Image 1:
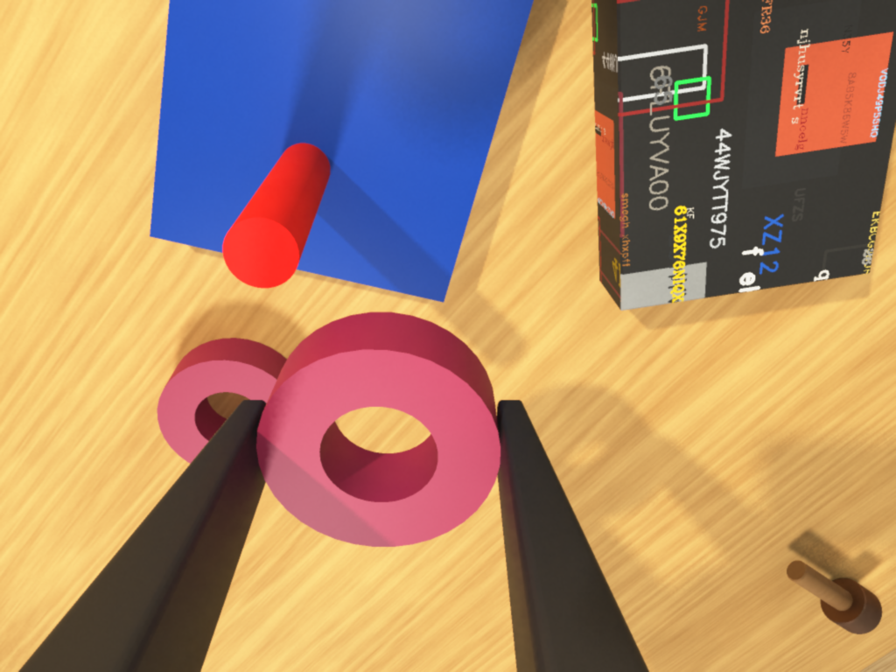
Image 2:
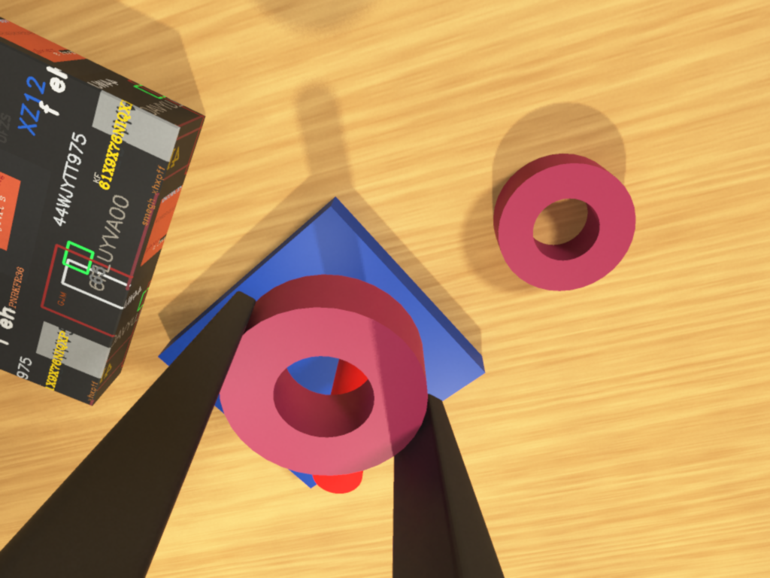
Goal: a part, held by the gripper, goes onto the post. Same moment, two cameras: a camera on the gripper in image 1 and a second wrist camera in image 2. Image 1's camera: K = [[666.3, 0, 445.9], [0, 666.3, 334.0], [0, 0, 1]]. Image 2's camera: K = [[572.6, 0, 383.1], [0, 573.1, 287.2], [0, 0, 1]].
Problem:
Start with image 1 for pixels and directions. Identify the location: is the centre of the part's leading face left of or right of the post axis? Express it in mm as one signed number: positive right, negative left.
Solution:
29
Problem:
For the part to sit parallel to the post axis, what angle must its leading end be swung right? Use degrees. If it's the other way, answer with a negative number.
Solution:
-4
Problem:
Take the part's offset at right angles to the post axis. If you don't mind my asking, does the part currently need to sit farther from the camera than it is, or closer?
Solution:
closer
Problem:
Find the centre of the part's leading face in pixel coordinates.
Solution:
(385, 410)
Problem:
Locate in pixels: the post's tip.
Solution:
(261, 253)
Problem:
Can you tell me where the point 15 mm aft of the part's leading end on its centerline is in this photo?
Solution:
(379, 456)
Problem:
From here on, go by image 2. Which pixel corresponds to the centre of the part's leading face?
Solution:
(329, 358)
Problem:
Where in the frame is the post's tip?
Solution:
(337, 474)
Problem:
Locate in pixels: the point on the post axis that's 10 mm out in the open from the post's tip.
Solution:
(332, 502)
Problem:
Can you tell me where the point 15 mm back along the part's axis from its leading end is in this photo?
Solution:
(323, 398)
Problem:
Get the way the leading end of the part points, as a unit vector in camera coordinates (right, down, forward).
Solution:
[0.00, -0.45, 0.89]
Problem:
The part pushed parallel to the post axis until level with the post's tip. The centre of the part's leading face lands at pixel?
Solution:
(331, 350)
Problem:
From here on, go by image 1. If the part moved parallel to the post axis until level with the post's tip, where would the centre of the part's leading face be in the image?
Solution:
(385, 400)
